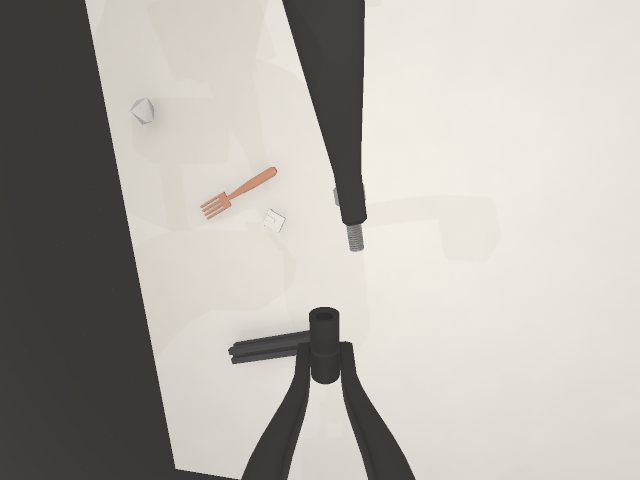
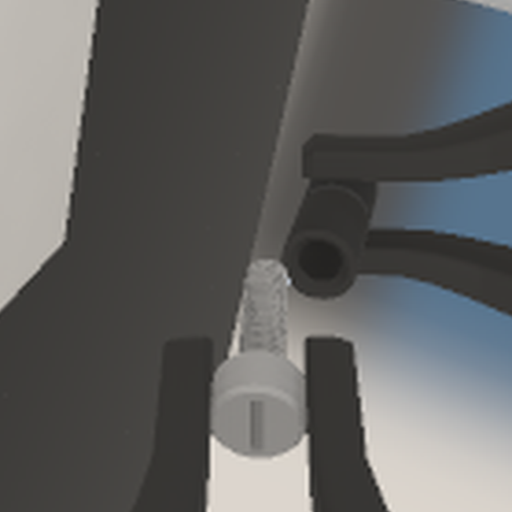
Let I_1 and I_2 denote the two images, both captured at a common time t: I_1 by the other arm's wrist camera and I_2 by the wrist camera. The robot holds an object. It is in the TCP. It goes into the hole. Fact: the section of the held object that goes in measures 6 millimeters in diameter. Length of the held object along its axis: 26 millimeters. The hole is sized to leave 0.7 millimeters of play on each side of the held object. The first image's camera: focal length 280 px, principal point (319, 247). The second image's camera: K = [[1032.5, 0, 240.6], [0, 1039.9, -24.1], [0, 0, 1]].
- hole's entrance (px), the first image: (324, 313)
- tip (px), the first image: (356, 248)
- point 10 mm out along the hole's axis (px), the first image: (323, 291)
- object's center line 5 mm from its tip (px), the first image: (355, 237)
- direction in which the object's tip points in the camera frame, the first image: [0.18, 0.89, 0.42]
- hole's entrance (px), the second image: (318, 264)
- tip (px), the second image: (267, 275)
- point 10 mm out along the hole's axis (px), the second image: (307, 297)
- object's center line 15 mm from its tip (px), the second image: (261, 357)
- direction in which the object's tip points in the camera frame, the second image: [0.07, -0.41, 0.91]
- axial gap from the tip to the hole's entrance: 27 mm
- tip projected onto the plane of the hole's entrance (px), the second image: (303, 187)
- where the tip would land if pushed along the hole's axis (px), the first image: (356, 310)

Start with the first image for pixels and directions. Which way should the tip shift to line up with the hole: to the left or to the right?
left

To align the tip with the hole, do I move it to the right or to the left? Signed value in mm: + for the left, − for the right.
+13

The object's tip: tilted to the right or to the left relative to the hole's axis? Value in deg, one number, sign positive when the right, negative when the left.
+8

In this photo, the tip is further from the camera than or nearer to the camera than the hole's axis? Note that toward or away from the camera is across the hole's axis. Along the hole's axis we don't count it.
further

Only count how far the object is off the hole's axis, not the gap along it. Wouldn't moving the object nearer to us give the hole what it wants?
Yes

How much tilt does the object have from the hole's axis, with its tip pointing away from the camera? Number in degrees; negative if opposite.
+10

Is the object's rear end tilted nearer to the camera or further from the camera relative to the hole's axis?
nearer

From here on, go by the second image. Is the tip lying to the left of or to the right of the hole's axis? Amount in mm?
left, 7 mm

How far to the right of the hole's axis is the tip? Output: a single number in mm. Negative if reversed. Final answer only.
-7
